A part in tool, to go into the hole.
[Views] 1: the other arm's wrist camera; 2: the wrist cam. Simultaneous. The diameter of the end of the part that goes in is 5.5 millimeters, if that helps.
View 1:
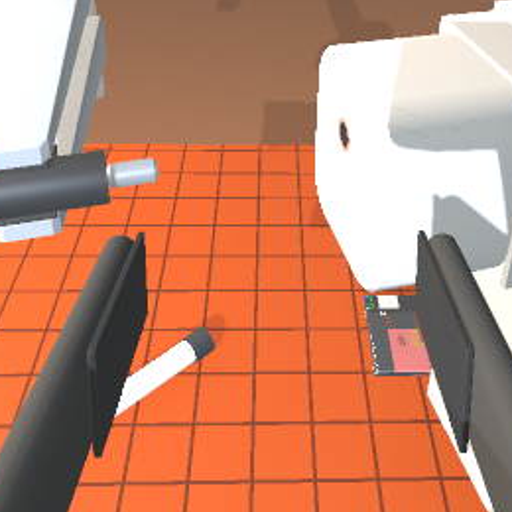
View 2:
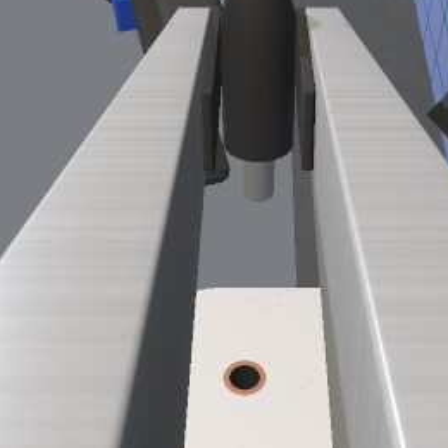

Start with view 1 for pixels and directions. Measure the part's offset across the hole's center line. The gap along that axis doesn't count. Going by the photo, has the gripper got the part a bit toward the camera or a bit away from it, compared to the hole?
A bit away from the camera, 2.1 mm.
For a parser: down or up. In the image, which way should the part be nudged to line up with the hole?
up
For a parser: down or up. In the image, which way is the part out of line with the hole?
down
